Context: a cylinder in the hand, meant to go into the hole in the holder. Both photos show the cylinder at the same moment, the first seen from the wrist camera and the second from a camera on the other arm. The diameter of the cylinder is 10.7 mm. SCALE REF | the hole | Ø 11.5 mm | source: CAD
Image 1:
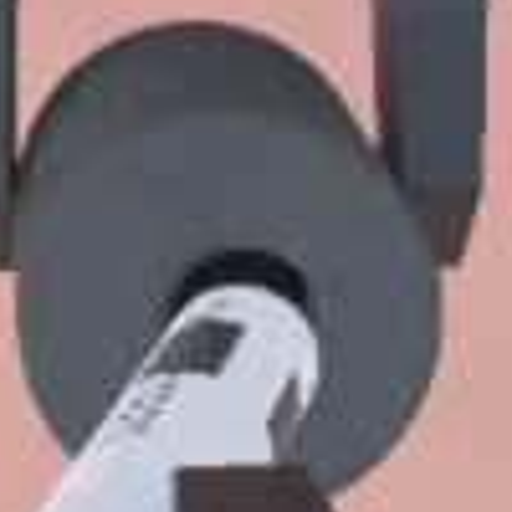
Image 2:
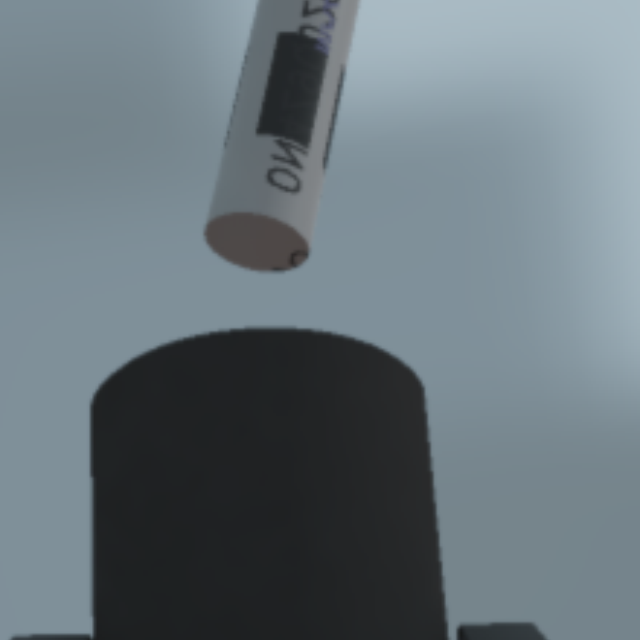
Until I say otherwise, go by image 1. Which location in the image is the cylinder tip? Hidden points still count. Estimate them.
(241, 361)

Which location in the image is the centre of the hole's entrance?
(244, 325)

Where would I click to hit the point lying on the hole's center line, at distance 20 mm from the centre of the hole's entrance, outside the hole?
(266, 396)

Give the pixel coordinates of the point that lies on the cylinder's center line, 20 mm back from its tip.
(193, 445)

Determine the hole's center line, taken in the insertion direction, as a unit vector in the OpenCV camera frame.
[-0.10, -0.22, 0.97]

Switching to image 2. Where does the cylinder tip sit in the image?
(256, 243)

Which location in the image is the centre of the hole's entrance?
(249, 405)

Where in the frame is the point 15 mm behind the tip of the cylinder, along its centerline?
(283, 121)

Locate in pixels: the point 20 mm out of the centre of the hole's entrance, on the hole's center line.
(240, 228)

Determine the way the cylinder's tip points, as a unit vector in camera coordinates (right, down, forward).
[-0.15, 0.90, -0.41]

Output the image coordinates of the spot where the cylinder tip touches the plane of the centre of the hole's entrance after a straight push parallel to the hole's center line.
(265, 397)

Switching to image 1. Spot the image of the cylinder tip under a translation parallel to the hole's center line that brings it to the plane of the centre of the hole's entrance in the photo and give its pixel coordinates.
(224, 303)

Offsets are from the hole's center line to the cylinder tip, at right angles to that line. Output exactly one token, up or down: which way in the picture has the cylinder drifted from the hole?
up

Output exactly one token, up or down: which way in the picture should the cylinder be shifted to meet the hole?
down

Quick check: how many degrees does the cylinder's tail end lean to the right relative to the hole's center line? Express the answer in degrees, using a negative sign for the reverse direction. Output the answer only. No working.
-13

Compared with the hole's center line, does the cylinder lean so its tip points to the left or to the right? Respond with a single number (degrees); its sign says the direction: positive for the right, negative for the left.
13

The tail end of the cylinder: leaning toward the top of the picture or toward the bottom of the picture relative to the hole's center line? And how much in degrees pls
0°
